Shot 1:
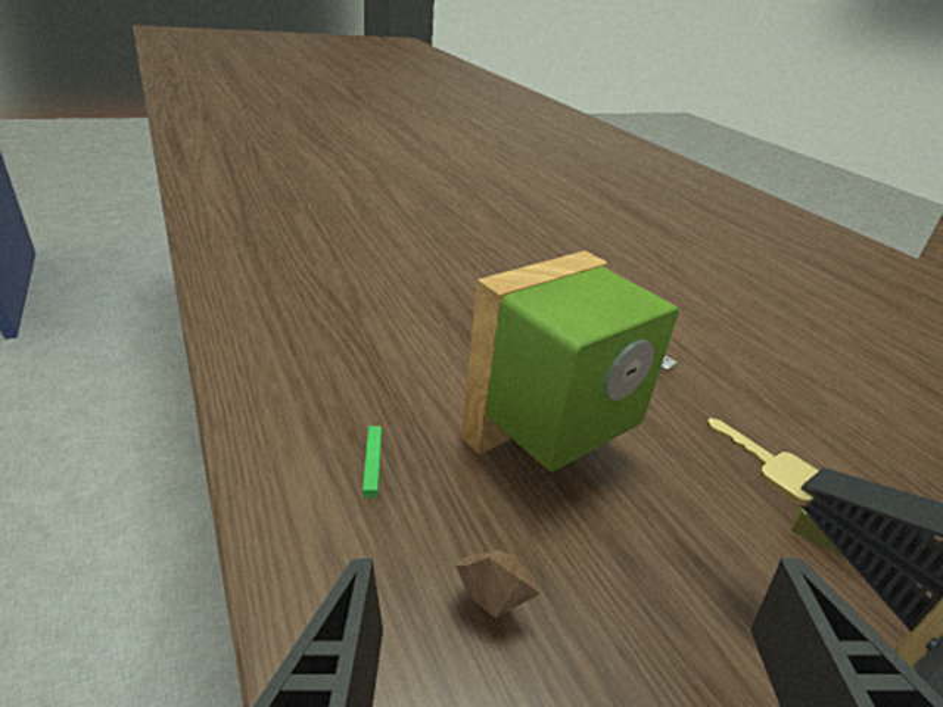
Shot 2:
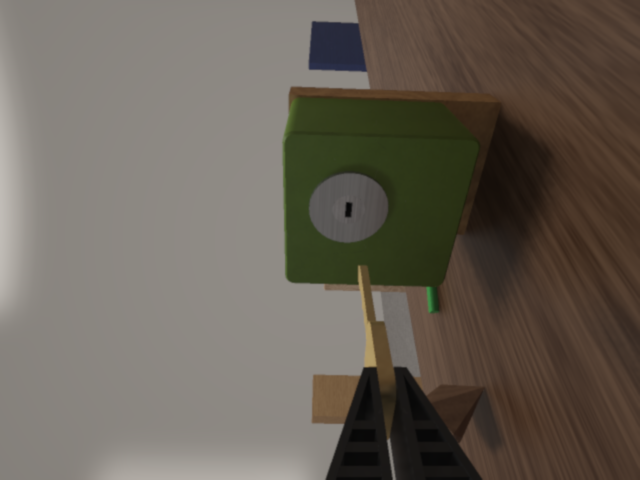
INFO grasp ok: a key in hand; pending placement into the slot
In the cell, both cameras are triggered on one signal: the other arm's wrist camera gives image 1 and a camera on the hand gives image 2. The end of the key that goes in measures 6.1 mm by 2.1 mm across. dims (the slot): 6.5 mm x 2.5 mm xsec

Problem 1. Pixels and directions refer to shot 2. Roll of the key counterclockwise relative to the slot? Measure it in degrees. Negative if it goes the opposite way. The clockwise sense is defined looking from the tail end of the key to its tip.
2
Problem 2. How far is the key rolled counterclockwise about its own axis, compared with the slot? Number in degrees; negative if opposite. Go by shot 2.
2
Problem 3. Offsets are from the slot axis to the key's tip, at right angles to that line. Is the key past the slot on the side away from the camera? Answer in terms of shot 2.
No
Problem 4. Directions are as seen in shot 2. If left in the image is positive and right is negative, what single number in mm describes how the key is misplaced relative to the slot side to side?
-2.0 mm
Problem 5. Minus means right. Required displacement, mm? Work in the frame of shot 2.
2.0 mm
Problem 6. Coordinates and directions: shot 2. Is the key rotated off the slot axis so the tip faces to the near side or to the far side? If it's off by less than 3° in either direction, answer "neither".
neither
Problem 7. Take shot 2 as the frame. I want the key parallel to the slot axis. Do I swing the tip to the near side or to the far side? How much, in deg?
0°
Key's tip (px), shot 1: (708, 421)
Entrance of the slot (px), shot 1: (631, 371)
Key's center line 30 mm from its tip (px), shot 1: (776, 466)
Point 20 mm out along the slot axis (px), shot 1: (668, 395)
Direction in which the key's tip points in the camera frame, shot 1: [-0.61, -0.50, 0.62]
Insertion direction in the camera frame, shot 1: [-0.61, -0.49, 0.62]
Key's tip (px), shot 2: (362, 268)
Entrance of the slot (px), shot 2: (348, 209)
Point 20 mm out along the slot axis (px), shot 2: (352, 239)
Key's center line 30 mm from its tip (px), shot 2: (374, 352)
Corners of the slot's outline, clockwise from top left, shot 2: (345, 202), (352, 202), (351, 217), (344, 217)
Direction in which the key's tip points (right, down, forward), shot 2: [0.00, -0.56, 0.83]
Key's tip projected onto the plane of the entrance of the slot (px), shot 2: (353, 203)
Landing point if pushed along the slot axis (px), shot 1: (634, 372)
